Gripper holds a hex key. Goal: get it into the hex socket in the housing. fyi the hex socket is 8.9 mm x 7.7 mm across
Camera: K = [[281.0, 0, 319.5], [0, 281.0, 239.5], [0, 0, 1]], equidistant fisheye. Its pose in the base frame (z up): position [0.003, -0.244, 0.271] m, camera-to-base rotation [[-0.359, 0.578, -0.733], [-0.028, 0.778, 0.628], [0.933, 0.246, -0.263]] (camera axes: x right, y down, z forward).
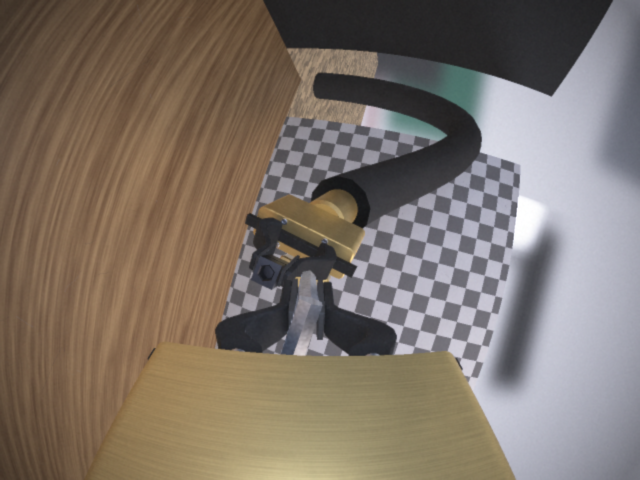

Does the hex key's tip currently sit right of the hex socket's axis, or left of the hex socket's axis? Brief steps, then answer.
Tip at (307, 277), hex socket at (265, 273)
Gap along the axis ≈ 7.6 mm
Pushed straight in, it lands at (309, 276)
Its miss has a component of 43.4 px right
Scale that way ≈ 1.74 px/mm
Offset = 43.4 / 1.74 = 24.9 mm
=> right

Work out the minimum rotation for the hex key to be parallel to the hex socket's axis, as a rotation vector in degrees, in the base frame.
[4, 4, -2]

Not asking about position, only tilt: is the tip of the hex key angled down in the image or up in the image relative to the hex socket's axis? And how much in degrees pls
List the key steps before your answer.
Tip at (307, 277)
50 mm back along its center line: (307, 302)
If it were straight, that would be at (293, 294)
The difference has a component of 7.8 px down in the image
At about 2.74 px/mm, that's 7.8 / 2.74 = 2.8 mm
Its back end leans asin(2.8 / 50) = 3° that way, so its tip points up in the image
=> 3° up

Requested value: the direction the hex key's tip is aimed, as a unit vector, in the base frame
[-0.74, 0.60, -0.31]

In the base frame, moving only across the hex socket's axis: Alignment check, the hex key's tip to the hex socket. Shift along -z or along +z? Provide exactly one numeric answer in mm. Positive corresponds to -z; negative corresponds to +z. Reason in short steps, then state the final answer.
Move right ≈ -24.9 mm, along [-0.31, -0.07, 0.95]
Move down in the image ≈ -1.3 mm, along [0.59, 0.77, 0.25]
z: -24.9 × 0.95 + -1.3 × 0.25 = -24.0 mm
=> +24.0

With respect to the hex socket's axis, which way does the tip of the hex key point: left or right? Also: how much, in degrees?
6° left

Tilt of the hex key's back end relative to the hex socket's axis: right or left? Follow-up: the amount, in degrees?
6° right

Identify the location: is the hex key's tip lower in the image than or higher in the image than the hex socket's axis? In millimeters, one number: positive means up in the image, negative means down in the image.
-1.3

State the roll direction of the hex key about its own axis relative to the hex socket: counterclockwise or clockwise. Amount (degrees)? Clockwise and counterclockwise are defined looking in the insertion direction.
5° counterclockwise

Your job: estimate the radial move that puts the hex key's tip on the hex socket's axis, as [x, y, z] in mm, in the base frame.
[7.0, 0.6, -23.9]
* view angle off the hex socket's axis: 16°
